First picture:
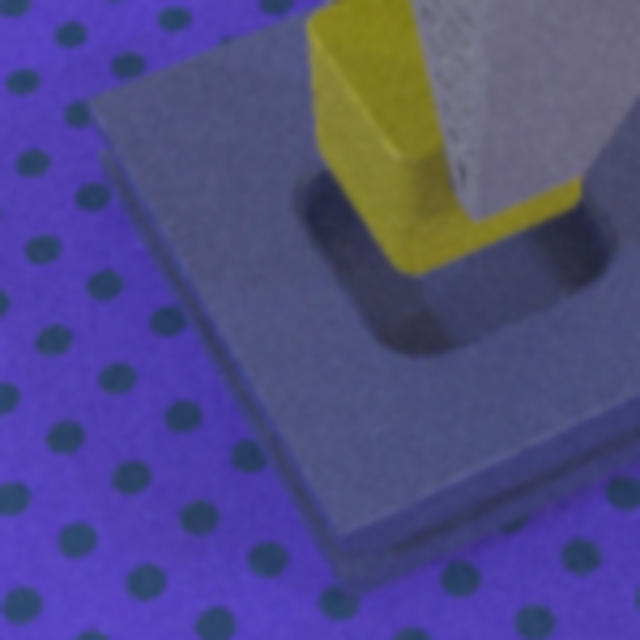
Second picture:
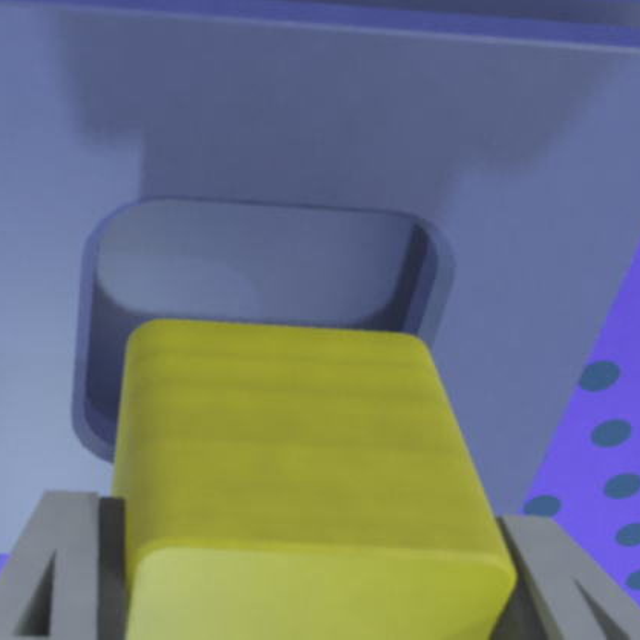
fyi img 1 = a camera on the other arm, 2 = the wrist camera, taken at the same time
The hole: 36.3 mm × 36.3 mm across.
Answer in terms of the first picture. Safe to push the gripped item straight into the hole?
Yes. It's lined up and straight, so push it straight in.
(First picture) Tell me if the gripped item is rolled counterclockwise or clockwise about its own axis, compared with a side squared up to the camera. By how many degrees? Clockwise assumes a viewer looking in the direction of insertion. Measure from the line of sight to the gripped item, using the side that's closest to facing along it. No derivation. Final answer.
28 degrees counterclockwise
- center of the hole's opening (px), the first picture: [454, 220]
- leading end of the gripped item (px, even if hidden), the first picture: [447, 169]
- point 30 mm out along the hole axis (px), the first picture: [452, 86]
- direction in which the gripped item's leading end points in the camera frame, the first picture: [0.00, 0.61, 0.79]
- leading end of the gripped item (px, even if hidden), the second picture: [260, 433]
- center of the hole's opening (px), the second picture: [252, 351]
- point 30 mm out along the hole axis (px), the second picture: [290, 582]
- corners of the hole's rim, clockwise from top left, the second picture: [99, 202], [458, 226], [378, 474], [79, 457]
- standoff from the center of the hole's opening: 11.9 mm
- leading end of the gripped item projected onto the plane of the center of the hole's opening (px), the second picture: [247, 355]
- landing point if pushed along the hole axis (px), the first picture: [448, 220]
